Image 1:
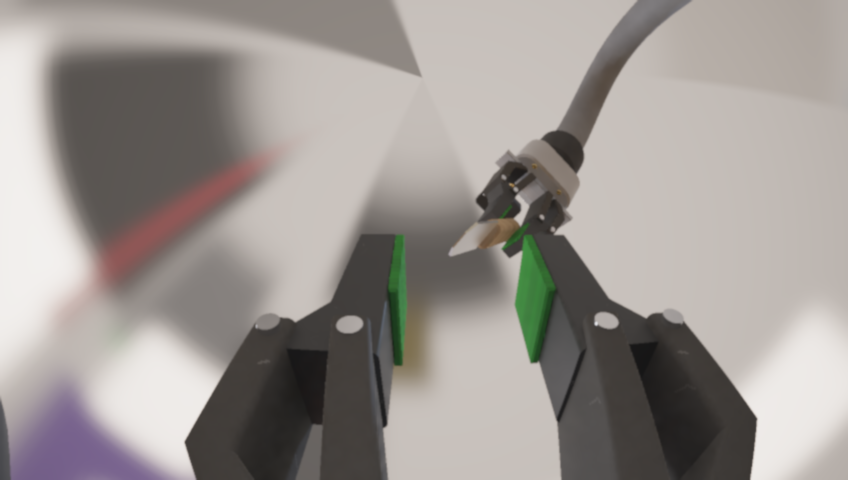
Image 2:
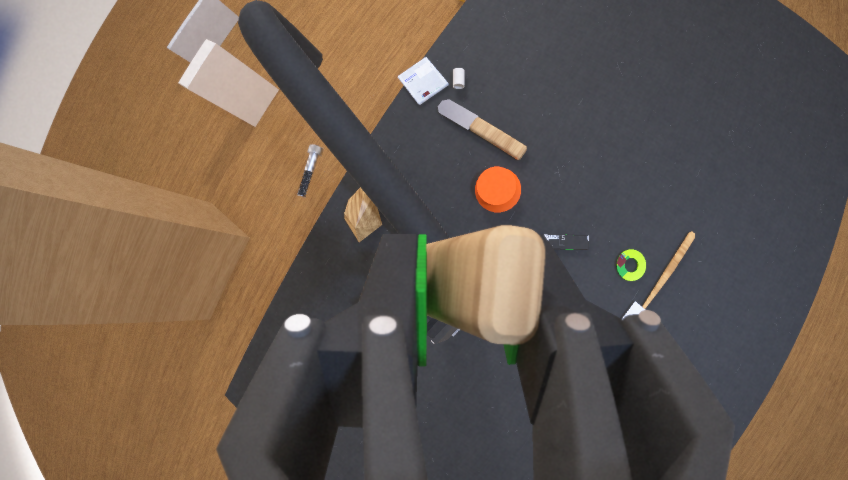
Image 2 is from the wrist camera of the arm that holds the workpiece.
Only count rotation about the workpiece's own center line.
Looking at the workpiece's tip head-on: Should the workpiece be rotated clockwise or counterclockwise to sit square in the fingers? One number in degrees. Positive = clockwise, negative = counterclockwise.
+5.7
